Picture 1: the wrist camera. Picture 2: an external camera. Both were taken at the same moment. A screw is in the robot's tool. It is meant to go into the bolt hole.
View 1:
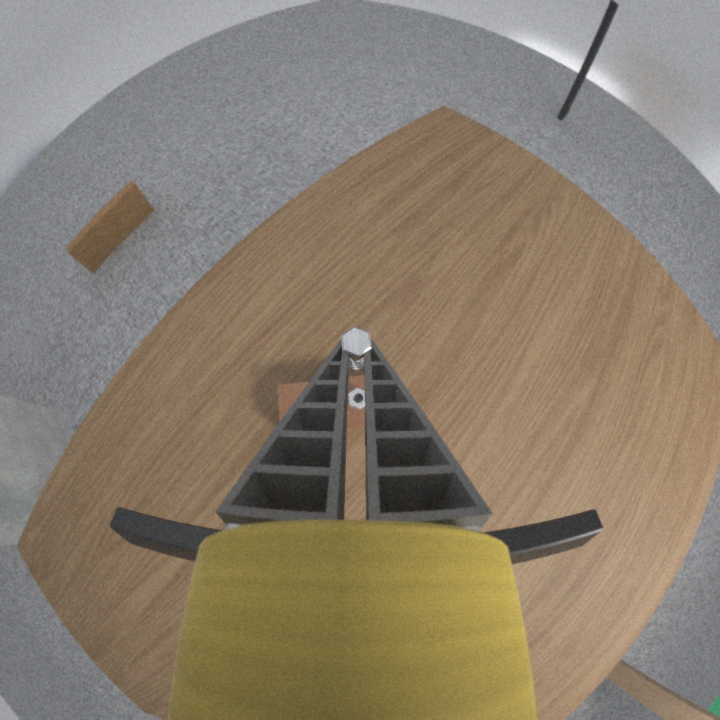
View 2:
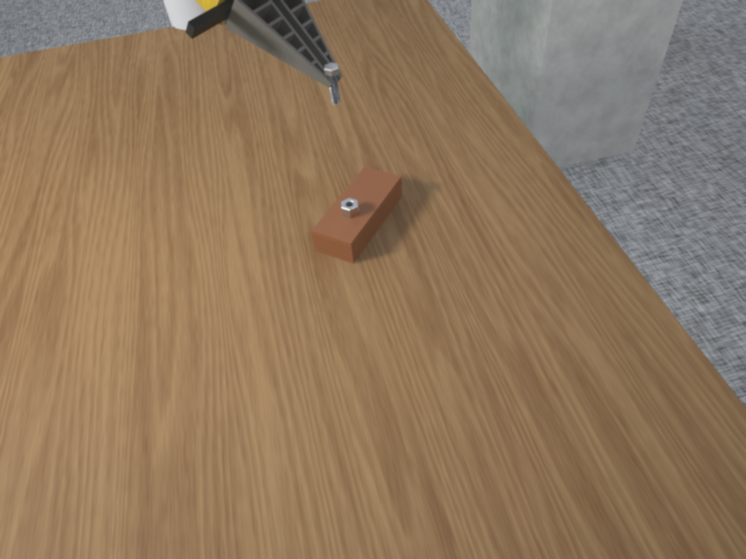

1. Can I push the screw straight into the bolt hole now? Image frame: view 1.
Yes. It's lined up and straight, so guide it straight in.
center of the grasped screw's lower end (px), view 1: (356, 362)
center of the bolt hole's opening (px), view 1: (358, 397)
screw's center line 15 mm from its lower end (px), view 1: (356, 351)
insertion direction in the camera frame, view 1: [0.00, 0.27, 0.96]
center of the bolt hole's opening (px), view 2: (349, 203)
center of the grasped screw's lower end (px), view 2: (336, 102)
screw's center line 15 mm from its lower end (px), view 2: (333, 81)
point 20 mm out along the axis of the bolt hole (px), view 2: (346, 183)
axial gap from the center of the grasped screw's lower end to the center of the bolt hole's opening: 88.7 mm
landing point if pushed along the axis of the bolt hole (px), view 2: (349, 203)
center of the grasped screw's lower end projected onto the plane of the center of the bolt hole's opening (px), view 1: (358, 397)
